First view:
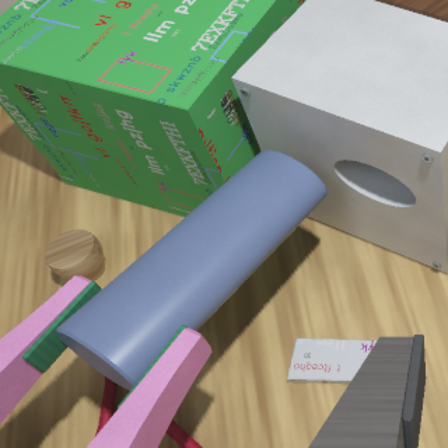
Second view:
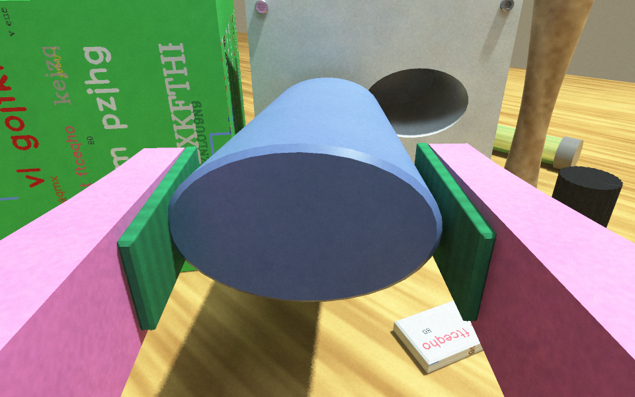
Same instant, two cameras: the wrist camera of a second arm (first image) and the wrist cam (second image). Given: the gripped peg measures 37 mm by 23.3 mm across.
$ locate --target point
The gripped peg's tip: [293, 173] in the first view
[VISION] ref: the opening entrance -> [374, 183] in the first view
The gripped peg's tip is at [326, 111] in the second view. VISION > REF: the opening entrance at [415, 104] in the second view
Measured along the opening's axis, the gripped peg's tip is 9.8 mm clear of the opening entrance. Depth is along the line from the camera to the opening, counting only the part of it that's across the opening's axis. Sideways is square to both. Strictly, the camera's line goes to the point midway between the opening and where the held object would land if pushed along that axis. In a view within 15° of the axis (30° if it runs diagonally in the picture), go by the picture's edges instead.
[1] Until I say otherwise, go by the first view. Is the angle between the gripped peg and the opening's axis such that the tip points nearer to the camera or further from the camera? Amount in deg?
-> 4° further

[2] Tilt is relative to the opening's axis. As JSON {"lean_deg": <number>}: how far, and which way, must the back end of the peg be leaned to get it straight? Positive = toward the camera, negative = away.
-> {"lean_deg": -4}

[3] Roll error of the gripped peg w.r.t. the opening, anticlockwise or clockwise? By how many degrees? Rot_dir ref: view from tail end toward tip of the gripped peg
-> 0°

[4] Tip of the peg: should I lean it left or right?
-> Left.

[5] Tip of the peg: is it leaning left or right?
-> Right.
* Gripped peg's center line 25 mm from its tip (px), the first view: [252, 212]
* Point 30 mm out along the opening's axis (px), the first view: [336, 240]
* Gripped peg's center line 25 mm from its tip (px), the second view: [324, 125]
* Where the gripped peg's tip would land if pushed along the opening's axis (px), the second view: [325, 103]
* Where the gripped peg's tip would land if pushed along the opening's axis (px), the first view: [306, 157]
